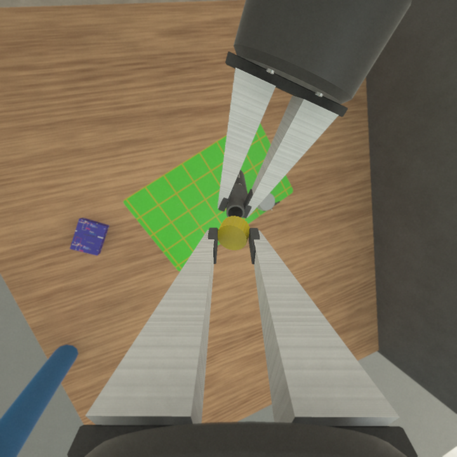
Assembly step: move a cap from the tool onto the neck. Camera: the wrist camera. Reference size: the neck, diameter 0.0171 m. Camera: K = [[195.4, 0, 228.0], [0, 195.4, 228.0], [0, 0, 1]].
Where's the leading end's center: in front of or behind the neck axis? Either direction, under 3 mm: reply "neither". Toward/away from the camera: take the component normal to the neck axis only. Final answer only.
in front
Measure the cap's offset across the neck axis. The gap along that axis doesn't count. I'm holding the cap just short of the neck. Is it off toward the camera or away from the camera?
It's off toward the camera.
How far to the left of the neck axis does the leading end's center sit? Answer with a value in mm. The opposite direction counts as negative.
0.5
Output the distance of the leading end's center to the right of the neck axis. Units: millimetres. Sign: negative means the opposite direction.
-0.5
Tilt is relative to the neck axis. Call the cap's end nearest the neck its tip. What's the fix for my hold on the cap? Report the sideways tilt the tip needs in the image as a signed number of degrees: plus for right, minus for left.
-16°
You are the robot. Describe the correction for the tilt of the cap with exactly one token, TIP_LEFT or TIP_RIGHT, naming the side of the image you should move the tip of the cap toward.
TIP_LEFT
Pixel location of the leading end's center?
(235, 228)
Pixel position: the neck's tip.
(235, 213)
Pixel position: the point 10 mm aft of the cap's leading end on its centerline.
(232, 236)
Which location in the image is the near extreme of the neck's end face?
(234, 205)
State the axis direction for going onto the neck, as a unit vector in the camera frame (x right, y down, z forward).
[0.00, -0.57, 0.82]
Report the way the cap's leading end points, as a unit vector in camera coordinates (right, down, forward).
[0.27, -0.56, 0.79]
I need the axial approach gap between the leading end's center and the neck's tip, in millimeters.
32.9
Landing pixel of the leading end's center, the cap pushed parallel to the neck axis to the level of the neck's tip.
(234, 208)
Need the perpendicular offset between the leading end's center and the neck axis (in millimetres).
5.5
